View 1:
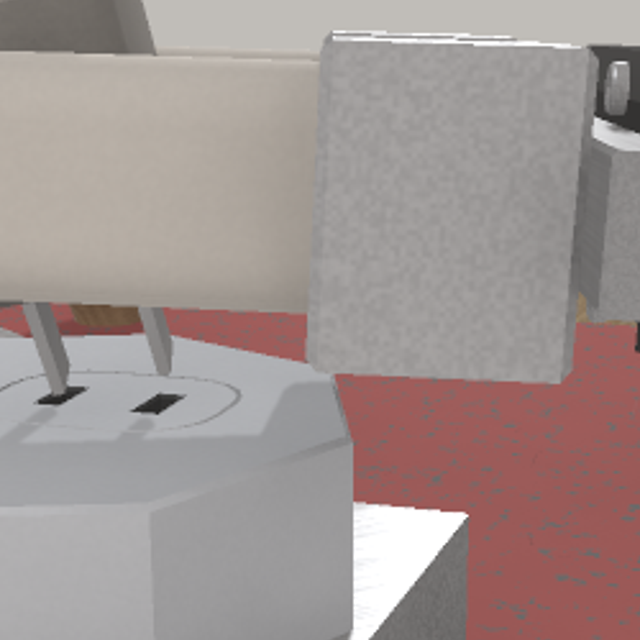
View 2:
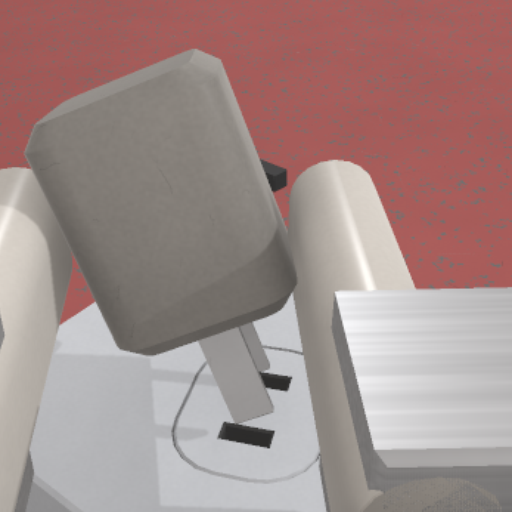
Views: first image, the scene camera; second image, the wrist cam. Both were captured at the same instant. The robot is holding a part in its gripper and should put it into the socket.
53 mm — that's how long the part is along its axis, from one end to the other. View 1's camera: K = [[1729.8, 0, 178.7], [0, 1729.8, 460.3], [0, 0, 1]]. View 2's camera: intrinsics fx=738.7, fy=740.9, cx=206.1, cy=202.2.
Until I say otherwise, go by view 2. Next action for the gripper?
Tilt the part's back end 18 degrees to the right and 11 degrees toward the viewer, pivoting on its leading end. Twist it 18 degrees clockwise, as seen from its back end. Move the part 0.7 mm away from the viewer. Then guide it straight in.
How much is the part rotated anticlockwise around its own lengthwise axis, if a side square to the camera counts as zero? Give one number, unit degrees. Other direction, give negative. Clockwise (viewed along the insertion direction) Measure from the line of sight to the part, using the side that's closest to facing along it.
-11
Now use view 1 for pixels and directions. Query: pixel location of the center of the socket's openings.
[109, 399]
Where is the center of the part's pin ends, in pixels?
[114, 372]
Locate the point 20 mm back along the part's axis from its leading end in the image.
[66, 223]
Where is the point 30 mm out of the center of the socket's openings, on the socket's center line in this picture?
[98, 143]
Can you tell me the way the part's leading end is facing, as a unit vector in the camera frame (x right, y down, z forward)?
[0.24, 0.80, 0.55]
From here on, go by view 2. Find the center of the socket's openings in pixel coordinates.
[256, 406]
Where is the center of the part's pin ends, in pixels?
[254, 393]
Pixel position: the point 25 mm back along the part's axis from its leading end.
[195, 258]
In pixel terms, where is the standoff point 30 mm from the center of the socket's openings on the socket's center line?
[247, 250]
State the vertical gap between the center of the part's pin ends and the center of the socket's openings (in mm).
3.4 mm
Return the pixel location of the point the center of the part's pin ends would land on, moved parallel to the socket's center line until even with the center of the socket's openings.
[255, 409]
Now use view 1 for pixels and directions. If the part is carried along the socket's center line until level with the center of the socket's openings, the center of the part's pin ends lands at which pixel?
[115, 399]
